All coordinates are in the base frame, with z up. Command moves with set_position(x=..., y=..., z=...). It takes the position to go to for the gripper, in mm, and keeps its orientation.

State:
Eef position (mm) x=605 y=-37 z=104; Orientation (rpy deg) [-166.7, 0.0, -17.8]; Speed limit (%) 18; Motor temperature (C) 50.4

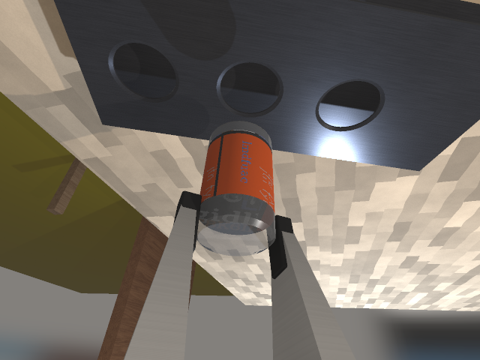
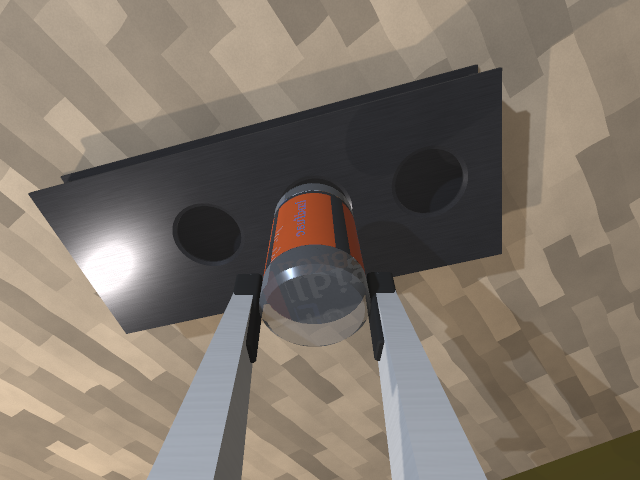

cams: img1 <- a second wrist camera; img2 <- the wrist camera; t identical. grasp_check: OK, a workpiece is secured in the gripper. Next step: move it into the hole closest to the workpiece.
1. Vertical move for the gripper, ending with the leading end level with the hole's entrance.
set_position(x=605, y=-37, z=73)
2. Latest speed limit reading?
18%
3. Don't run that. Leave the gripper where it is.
set_position(x=605, y=-37, z=104)
